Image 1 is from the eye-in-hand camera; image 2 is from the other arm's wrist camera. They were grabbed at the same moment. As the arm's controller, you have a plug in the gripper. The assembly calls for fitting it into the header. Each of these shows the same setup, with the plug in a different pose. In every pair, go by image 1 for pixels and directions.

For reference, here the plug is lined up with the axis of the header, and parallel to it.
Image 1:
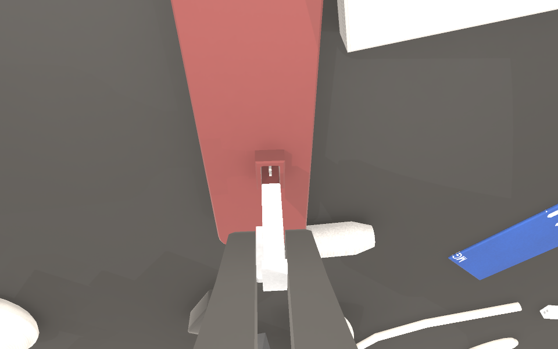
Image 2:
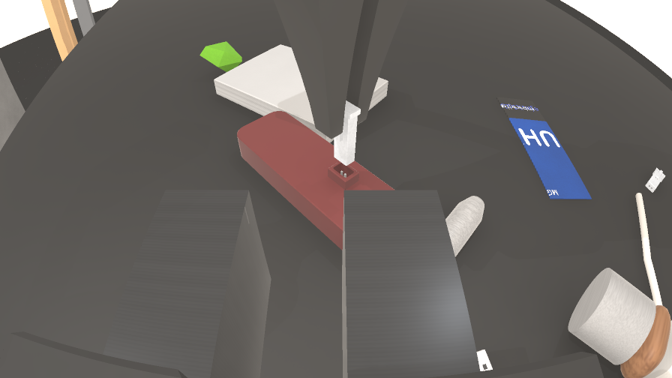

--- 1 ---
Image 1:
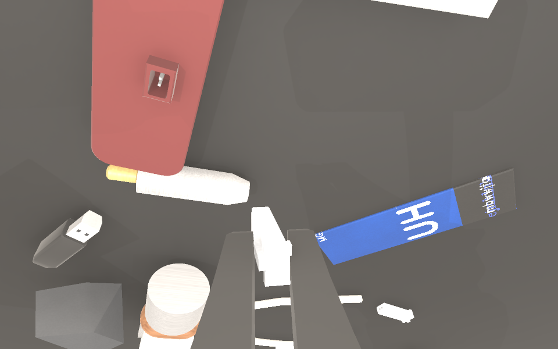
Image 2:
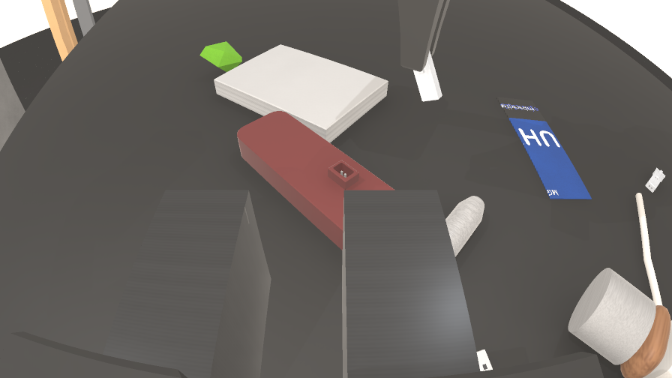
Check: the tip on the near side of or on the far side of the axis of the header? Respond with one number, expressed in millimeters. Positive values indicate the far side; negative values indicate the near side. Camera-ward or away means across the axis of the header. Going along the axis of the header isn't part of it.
17
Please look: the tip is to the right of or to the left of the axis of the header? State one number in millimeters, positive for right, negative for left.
30
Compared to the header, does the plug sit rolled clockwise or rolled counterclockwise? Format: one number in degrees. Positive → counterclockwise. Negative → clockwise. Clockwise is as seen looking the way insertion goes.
14
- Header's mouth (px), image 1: (158, 84)
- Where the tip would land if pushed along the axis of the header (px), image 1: (259, 151)
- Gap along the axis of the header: 27 mm

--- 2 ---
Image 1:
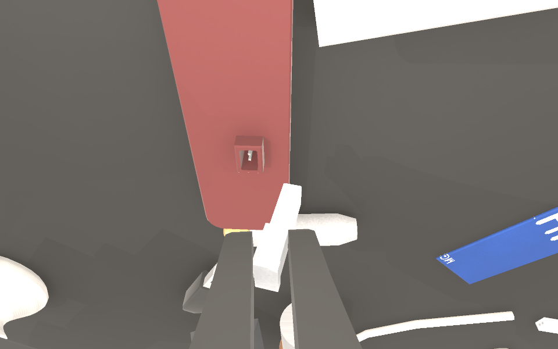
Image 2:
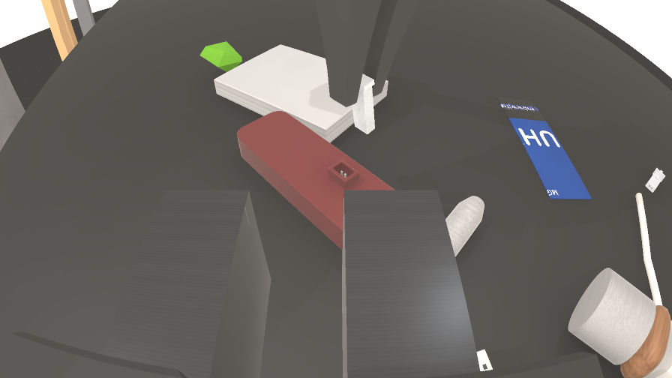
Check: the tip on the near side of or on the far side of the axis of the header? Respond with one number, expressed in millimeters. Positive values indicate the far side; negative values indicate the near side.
-3
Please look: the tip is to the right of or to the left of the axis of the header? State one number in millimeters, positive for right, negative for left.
12
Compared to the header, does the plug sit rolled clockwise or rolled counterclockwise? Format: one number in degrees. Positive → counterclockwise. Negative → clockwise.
0
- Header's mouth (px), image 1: (248, 160)
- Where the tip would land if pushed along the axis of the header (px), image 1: (293, 157)
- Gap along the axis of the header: 14 mm

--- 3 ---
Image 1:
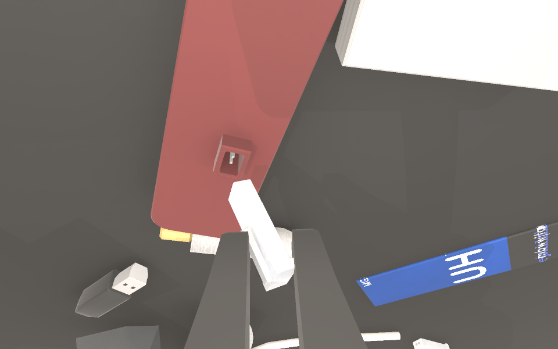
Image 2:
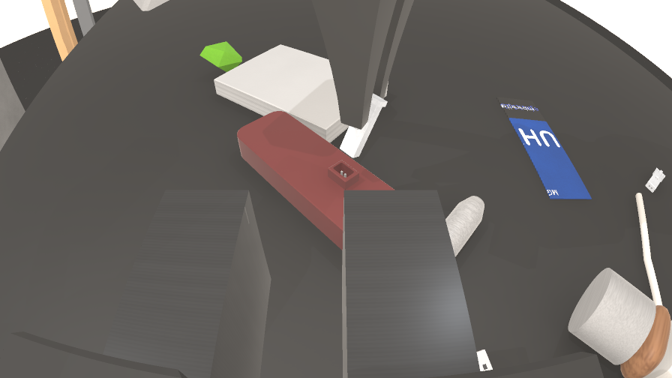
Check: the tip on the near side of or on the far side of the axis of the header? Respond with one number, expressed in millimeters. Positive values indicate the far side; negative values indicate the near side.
1
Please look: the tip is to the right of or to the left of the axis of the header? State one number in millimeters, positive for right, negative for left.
2
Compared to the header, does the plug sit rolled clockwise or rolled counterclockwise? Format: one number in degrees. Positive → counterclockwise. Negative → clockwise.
5
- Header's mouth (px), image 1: (231, 163)
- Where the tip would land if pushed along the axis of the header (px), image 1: (239, 166)
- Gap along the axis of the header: 8 mm

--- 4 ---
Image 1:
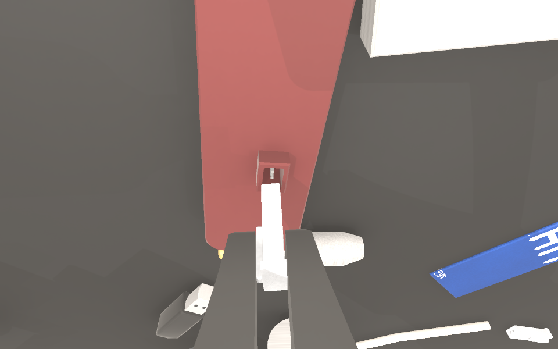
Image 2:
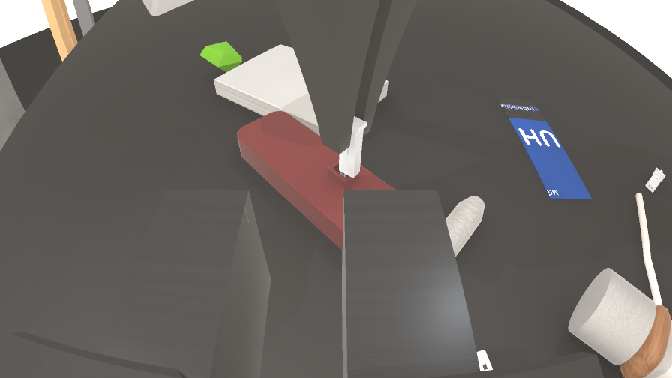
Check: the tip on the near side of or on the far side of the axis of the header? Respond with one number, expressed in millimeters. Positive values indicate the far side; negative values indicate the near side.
3
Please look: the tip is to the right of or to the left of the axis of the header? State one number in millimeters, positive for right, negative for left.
-1
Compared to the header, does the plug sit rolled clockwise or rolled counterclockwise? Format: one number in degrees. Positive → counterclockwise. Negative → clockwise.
9
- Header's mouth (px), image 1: (272, 179)
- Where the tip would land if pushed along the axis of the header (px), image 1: (271, 188)
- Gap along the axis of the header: 2 mm
